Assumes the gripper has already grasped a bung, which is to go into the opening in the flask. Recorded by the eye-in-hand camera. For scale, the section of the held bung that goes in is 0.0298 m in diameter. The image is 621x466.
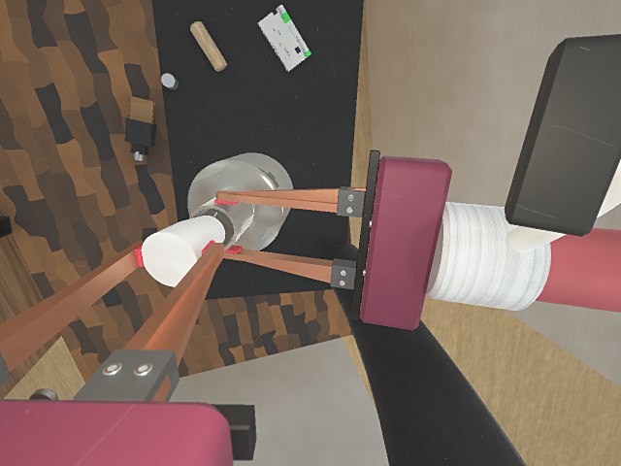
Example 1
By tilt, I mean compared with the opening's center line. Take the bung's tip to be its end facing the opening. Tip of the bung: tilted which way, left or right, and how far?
4° to the right
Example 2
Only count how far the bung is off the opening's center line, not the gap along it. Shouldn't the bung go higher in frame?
No
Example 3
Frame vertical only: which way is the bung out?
Toward the top
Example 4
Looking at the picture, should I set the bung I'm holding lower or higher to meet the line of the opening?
lower
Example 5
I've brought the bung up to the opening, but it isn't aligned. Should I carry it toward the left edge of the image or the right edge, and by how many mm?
The left edge, 2.4 mm
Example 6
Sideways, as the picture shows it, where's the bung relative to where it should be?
Too far right
